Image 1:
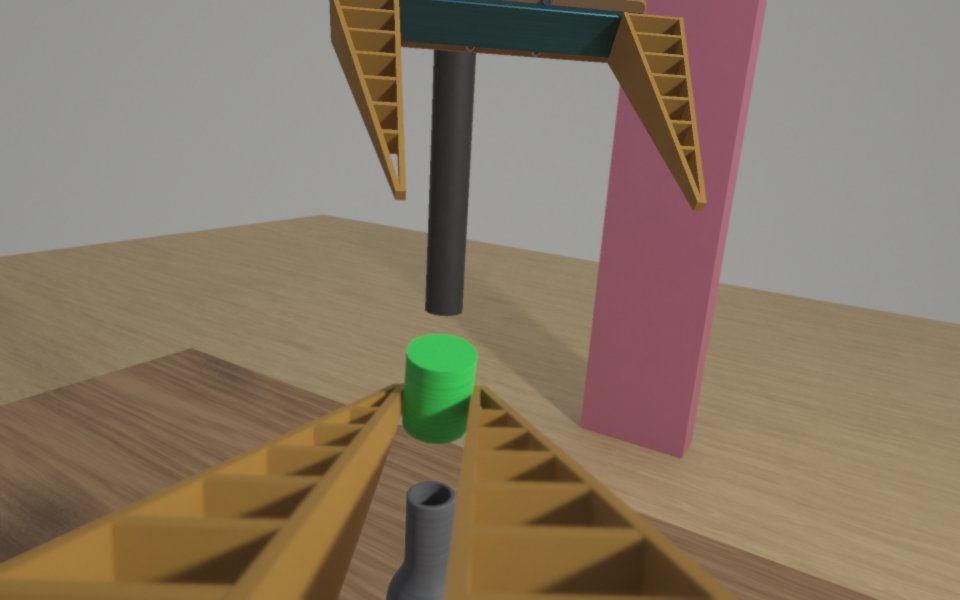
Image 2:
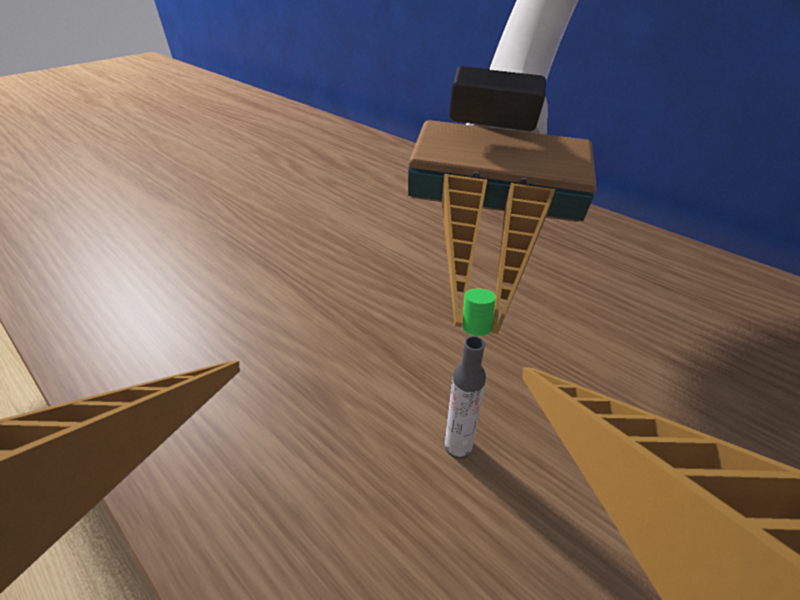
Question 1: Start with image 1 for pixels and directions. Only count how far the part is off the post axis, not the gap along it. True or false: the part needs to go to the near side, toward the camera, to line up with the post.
True
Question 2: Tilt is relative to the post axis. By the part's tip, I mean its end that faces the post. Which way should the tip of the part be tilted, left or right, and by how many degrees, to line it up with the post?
Right, 2 degrees
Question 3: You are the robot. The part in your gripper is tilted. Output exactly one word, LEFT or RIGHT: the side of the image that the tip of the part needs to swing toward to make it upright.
RIGHT
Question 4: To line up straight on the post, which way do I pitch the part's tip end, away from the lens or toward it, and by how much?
Toward the lens, 11°
